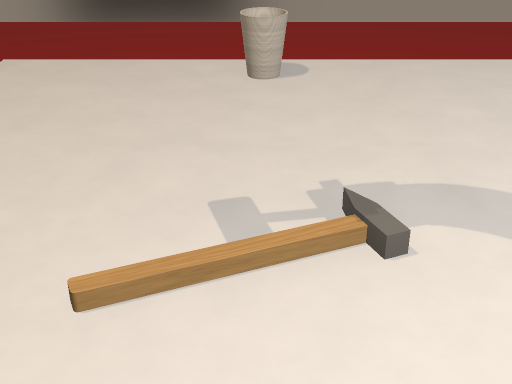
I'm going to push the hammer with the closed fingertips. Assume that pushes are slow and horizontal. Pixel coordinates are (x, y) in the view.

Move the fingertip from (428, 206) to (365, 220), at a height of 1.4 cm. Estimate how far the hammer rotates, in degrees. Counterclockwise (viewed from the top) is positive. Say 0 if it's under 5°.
0
